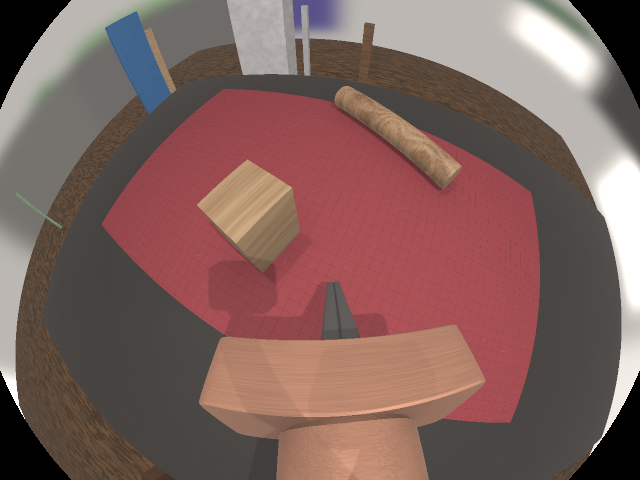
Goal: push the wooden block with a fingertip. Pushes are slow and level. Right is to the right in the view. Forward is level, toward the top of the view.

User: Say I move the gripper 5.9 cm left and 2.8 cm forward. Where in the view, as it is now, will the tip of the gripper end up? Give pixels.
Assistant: (258, 249)

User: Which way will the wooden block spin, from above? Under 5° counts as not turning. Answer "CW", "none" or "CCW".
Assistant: CW

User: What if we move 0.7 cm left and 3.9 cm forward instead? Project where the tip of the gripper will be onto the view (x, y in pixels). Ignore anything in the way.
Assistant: (323, 237)
